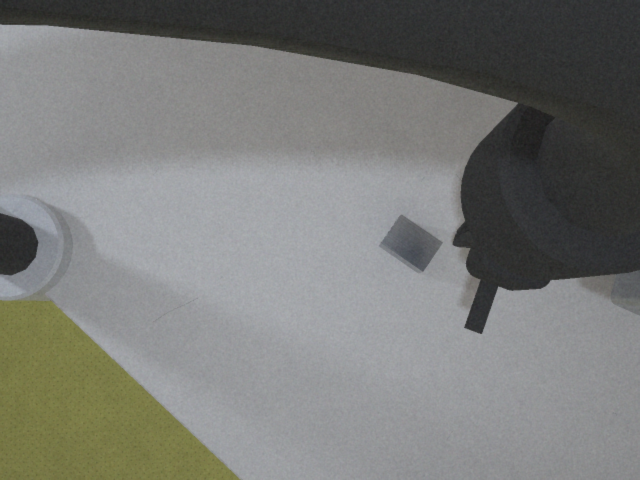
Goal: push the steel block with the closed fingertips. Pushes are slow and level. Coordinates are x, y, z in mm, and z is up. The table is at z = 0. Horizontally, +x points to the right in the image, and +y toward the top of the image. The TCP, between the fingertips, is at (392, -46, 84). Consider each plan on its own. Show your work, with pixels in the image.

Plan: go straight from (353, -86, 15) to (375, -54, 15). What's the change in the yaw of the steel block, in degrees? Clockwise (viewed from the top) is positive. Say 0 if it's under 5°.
Center of mass: (409, 244)
Path: (392, 295) to (417, 258)
Looking along the push, its line passes 12 mm right of the center of mass.
Pushing on the right turns it counterclockwise.
Answer: -28

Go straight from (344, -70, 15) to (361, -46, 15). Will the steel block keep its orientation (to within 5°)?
Center of mass: (409, 244)
Path: (381, 276) to (400, 248)
Looking along the push, its line passes 5 mm left of the center of mass.
Pushing on the left turns it clockwise.
Answer: No

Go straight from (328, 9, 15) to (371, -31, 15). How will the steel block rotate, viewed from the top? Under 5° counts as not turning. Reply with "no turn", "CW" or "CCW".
Center of mass: (409, 244)
Path: (360, 184) to (412, 230)
Looking along the push, its line passes 10 mm left of the center of mass.
Pushing on the left turns it clockwise.
Answer: CW

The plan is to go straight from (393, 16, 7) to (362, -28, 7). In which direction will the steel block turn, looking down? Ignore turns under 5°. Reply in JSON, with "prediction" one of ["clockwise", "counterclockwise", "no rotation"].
Center of mass: (409, 244)
Path: (435, 178) to (400, 228)
Looking along the push, its line passes 14 mm right of the center of mass.
Pushing on the right turns it counterclockwise.
Answer: {"prediction": "counterclockwise"}

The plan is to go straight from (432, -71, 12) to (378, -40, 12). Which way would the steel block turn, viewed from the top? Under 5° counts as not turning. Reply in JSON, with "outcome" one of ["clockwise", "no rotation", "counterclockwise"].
Center of mass: (409, 244)
Path: (485, 277) to (419, 241)
Looking along the push, its line passes 7 mm right of the center of mass.
Pushing on the right turns it counterclockwise.
Answer: {"outcome": "counterclockwise"}
